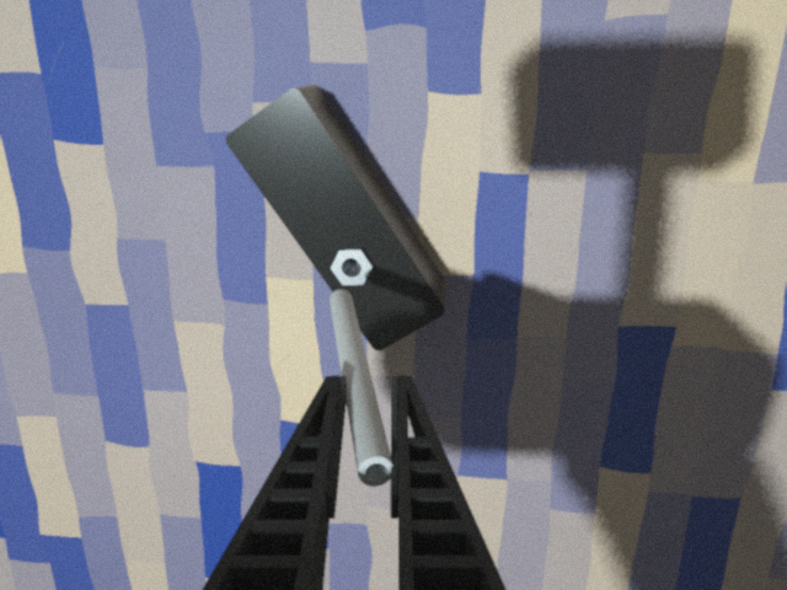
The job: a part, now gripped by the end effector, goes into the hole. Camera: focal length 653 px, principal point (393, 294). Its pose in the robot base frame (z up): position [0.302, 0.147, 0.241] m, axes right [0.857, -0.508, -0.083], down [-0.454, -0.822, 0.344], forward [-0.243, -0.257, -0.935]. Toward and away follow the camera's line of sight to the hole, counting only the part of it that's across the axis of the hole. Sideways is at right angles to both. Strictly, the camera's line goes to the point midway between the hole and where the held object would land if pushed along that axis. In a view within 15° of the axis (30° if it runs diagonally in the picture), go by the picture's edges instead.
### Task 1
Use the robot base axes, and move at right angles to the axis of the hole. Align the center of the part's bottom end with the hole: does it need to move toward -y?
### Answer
No
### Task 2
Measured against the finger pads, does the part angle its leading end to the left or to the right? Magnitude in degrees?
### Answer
Left, 9°
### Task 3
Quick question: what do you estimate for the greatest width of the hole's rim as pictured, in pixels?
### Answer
20 px
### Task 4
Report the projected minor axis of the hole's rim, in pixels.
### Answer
19 px
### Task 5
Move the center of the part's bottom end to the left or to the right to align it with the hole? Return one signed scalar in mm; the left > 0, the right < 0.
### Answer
1.2
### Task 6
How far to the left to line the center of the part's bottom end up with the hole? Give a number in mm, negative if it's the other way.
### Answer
1.2
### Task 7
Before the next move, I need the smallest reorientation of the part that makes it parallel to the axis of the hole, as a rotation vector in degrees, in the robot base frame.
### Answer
[-9, -10, 0]
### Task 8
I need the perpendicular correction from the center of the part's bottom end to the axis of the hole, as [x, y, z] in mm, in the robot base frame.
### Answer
[-1.2, 0.7, 0.0]
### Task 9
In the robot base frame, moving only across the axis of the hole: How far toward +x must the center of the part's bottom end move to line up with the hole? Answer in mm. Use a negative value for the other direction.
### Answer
-1.2
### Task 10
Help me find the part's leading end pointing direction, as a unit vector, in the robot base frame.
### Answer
[-0.18, 0.15, -0.97]
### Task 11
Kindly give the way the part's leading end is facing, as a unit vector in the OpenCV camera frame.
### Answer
[-0.15, -0.38, 0.91]
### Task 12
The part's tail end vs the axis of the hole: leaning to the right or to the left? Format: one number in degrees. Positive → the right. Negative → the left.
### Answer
13
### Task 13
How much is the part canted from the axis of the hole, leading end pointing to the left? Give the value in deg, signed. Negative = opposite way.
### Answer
13
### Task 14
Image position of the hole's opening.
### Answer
(351, 267)
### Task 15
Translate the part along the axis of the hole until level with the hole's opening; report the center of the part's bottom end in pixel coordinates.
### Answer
(355, 267)
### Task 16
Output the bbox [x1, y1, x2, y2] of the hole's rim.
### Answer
[341, 258, 361, 277]
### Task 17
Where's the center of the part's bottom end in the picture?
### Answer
(340, 299)
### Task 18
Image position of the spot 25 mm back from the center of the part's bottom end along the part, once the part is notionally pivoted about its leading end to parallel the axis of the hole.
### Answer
(325, 333)
